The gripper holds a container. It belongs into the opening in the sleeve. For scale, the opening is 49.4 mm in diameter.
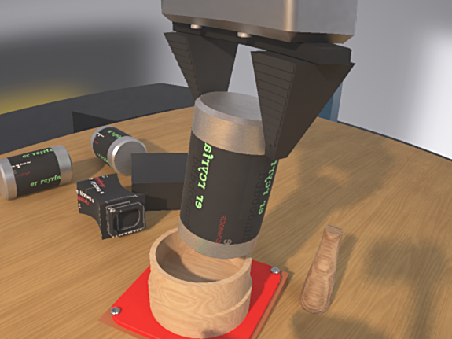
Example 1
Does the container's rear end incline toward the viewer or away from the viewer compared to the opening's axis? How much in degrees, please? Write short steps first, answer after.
Leading end at (216, 236)
50 mm back along its center line: (234, 148)
If it were straight, that would be at (220, 146)
The difference has a component of 0.6 px toward the viewer
At about 0.83 px/mm, that's 0.6 / 0.83 = 0.7 mm
Its rear end leans asin(0.7 / 50) = 1° that way, so its leading end points away from the viewer
Answer: toward, 1°
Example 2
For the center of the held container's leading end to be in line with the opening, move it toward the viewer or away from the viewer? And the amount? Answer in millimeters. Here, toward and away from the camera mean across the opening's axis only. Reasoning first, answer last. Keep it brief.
Leading end at (216, 236), opening at (200, 252)
Gap along the axis ≈ 12.2 mm
Pushed straight in, it lands at (216, 254)
Its miss has a component of 1.4 px toward the viewer
Scale that way ≈ 1.13 px/mm
Offset = 1.4 / 1.13 = 1.2 mm
Answer: away, 1.2 mm
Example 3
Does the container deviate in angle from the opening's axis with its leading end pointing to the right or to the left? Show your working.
Leading end at (216, 236)
50 mm back along its center line: (234, 148)
If it were straight, that would be at (220, 146)
The difference has a component of 14.8 px to the right
At about 2.2 px/mm, that's 14.8 / 2.2 = 6.7 mm
Its rear end leans asin(6.7 / 50) = 8° that way, so its leading end points to the left
Answer: left
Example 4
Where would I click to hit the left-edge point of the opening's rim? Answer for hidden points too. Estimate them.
(155, 251)
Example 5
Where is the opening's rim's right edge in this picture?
(246, 254)
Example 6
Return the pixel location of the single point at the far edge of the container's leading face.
(217, 216)
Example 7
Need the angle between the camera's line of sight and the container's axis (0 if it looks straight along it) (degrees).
55°
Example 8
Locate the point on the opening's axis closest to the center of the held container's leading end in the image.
(201, 234)
